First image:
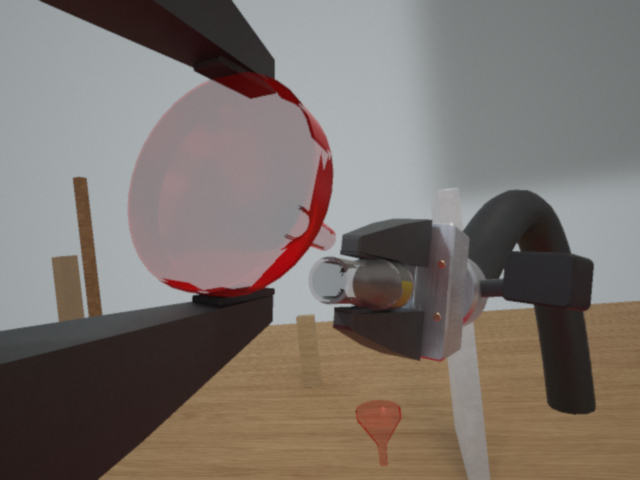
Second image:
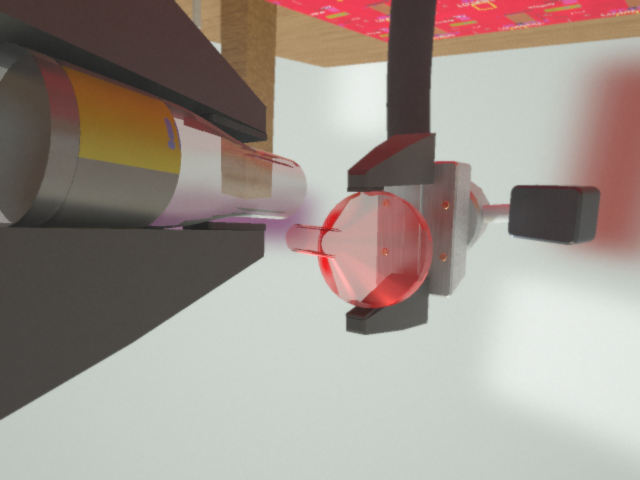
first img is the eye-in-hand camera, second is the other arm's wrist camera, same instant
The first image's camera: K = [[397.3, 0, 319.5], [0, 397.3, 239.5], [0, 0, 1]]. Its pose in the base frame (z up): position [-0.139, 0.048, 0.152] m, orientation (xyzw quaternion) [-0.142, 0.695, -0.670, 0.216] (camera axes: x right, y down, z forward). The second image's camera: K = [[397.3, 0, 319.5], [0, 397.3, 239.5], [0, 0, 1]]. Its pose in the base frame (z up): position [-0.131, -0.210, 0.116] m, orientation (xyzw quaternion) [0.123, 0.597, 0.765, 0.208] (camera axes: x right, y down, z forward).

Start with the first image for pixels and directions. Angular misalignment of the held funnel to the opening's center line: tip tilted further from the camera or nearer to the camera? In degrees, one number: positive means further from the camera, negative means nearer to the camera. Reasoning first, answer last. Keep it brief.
Tip at [324, 238]
50 mm back along its center line: [256, 201]
If it were straight, that would be at [244, 216]
The difference has a component of 7.8 px nearer to the camera
At about 2.65 px/mm, that's 7.8 / 2.65 = 2.9 mm
Its rear end leans asin(2.9 / 50) = 3° that way, so its tip points further from the camera
Final answer: 3

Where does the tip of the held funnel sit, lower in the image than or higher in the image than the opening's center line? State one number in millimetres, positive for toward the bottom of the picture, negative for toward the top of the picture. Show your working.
Tip at [324, 238], opening at [328, 280]
Gap along the axis ≈ 9.4 mm
Pushed straight in, it lands at [335, 241]
Its miss has a component of 39.0 px toward the top of the picture
Scale that way ≈ 2.37 px/mm
Offset = 39.0 / 2.37 = 16.5 mm
Final answer: -16.5

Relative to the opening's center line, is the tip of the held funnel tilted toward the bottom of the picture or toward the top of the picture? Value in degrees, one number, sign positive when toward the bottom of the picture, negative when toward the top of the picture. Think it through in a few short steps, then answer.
Tip at [324, 238]
50 mm back along its center line: [256, 201]
If it were straight, that would be at [244, 216]
The difference has a component of 16.3 px toward the top of the picture
At about 3.4 px/mm, that's 16.3 / 3.4 = 4.8 mm
Its rear end leans asin(4.8 / 50) = 6° that way, so its tip points toward the bottom of the picture
Final answer: 6
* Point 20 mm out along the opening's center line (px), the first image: [304, 278]
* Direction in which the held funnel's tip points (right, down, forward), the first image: [0.41, 0.21, 0.89]
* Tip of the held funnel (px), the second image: [296, 237]
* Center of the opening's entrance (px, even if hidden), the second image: [280, 188]
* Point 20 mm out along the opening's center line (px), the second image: [309, 193]
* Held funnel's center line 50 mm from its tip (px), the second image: [358, 247]
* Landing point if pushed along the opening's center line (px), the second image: [282, 238]
